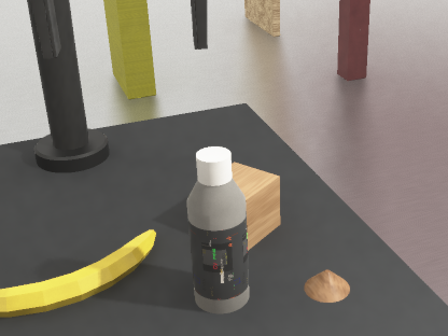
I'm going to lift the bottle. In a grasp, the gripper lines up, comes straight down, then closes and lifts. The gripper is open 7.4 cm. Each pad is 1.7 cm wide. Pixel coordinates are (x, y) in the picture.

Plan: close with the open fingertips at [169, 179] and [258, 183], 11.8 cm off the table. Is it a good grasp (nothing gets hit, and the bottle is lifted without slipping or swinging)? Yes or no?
Yes
